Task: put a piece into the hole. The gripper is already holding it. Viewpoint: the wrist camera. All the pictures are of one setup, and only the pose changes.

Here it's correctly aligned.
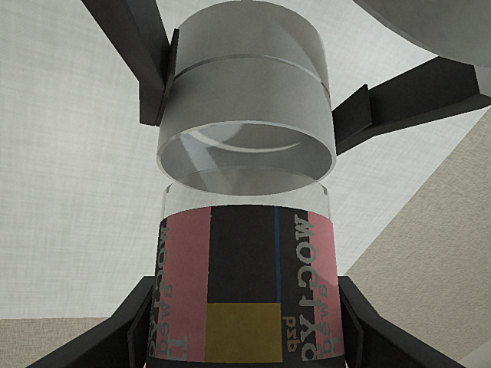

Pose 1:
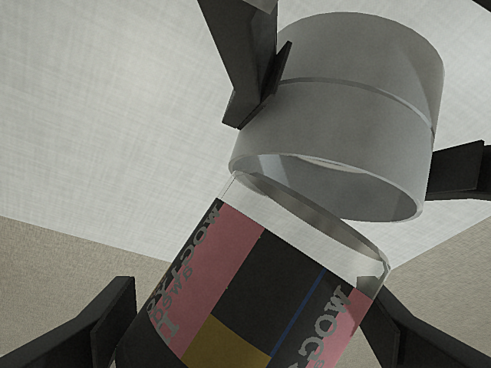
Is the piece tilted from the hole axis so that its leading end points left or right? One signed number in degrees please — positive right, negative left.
18
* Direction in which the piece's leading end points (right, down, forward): [0.55, -0.83, 0.10]

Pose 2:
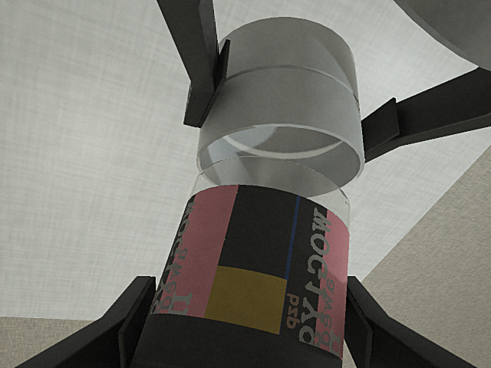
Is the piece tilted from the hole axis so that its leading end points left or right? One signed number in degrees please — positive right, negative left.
8
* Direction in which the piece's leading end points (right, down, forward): [0.20, -0.83, 0.51]

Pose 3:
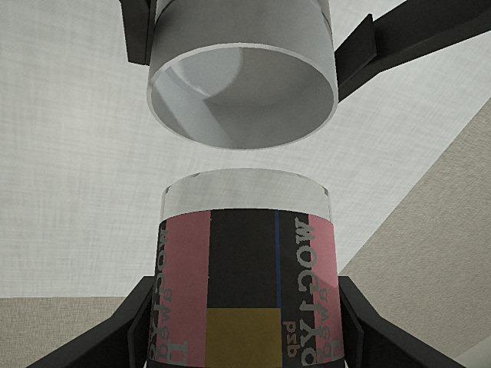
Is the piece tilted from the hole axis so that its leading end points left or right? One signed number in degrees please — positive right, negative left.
0
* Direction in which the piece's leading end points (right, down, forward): [0.00, -0.94, 0.33]

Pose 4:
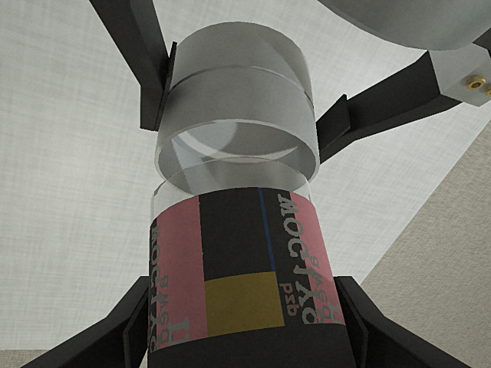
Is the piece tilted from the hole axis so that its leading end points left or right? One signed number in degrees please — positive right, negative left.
-7
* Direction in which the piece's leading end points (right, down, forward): [-0.14, -0.86, 0.50]

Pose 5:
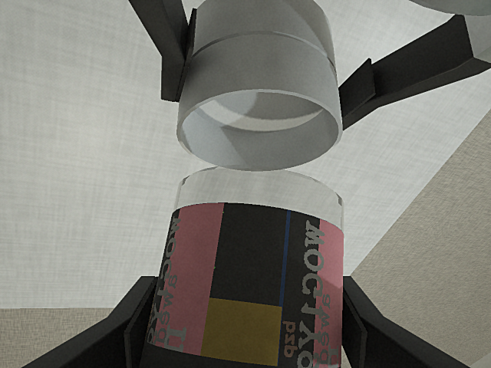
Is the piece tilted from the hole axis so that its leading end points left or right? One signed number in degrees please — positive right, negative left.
7
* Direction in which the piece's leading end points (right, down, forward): [0.12, -0.93, 0.36]

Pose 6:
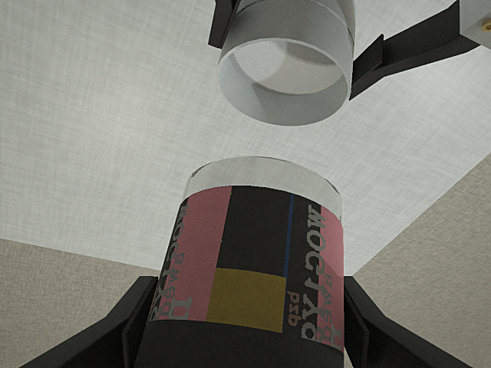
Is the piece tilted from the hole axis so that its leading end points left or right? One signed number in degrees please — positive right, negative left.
-1
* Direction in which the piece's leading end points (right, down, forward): [0.14, -0.84, 0.52]

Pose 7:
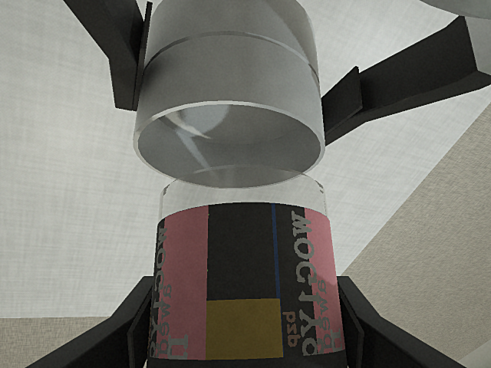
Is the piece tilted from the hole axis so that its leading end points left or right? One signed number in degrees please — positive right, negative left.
-2
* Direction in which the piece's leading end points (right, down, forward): [-0.03, -0.93, 0.38]
